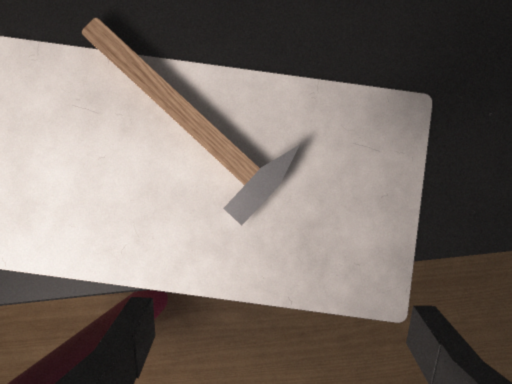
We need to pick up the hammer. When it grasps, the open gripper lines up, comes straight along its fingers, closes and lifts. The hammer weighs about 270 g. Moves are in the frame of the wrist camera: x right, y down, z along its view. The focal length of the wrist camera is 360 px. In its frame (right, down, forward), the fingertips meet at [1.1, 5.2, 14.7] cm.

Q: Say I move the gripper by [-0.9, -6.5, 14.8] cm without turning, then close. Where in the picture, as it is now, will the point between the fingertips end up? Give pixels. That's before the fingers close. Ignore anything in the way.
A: [258, 176]

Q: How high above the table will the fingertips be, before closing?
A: 2.9 cm

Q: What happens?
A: The fingers miss it, and close on air.
